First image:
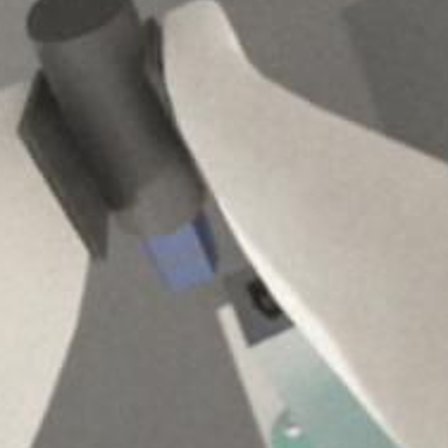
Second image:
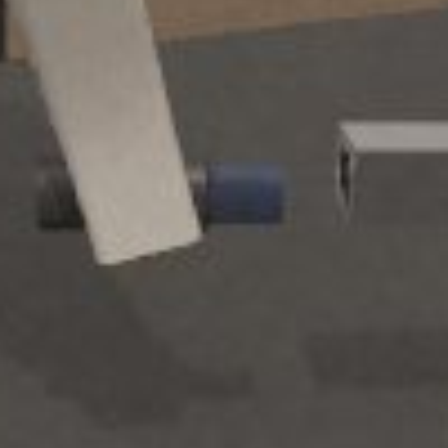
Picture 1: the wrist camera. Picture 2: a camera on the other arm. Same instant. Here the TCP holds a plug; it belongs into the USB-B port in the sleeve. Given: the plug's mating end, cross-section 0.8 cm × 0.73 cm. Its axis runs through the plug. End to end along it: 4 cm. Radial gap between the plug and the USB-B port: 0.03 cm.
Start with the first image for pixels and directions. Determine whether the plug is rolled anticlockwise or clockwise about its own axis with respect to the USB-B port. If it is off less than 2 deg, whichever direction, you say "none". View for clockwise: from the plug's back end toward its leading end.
clockwise
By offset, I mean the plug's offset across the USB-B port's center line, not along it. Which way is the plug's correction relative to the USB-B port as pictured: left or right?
Right
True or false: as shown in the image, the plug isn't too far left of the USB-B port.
False
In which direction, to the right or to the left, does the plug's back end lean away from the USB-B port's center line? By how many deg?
6 deg right
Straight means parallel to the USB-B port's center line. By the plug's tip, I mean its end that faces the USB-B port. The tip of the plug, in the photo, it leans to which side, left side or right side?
left
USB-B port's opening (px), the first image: (282, 290)
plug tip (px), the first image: (188, 264)
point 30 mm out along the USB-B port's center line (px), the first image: (199, 140)
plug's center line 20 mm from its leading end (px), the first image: (138, 151)
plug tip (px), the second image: (282, 193)
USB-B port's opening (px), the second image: (345, 173)
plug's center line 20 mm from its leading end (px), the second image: (161, 191)
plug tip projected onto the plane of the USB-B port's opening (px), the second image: (355, 193)
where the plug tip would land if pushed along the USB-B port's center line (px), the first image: (222, 316)
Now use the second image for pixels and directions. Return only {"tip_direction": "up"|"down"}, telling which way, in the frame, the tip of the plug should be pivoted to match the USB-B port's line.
{"tip_direction": "up"}
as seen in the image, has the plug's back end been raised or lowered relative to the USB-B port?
it's been raised.
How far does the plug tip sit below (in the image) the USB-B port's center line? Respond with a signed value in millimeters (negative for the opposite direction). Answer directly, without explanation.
+3.4
